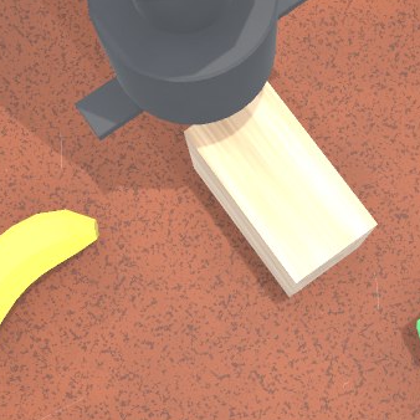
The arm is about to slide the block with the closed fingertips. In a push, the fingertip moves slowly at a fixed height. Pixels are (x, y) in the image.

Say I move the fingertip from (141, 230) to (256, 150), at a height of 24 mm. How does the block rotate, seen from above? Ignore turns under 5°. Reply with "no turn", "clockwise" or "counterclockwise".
clockwise
